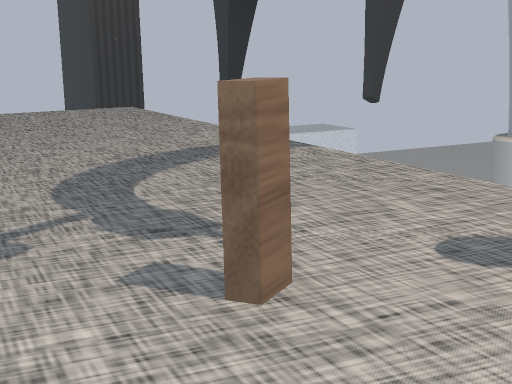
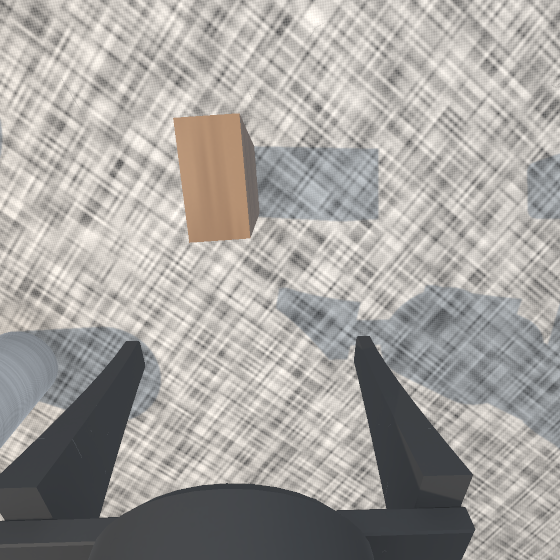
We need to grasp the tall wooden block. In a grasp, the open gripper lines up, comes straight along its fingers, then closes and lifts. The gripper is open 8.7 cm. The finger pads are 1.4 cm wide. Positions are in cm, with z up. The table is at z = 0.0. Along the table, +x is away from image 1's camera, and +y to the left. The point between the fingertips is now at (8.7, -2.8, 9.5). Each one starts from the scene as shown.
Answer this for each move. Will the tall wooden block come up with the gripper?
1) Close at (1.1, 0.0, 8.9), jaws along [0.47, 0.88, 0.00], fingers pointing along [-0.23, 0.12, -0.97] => Yes
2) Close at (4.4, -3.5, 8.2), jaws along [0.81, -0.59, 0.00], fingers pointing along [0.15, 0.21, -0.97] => No
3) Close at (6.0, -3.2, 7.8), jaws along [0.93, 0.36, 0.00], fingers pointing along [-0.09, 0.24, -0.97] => No
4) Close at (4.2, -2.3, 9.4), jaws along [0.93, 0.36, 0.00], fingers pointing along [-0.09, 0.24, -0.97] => No
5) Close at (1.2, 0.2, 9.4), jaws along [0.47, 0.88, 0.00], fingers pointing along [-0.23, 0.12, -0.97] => Yes
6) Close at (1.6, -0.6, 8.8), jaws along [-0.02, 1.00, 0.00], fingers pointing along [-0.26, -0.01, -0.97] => Yes
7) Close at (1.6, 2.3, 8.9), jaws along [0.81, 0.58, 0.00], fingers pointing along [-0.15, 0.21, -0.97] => Yes
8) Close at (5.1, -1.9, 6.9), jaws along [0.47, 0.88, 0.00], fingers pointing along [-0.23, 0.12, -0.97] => No
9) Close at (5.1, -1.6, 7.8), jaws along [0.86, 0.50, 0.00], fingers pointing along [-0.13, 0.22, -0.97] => No
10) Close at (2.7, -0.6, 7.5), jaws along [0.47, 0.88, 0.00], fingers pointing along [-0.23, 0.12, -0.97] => Yes
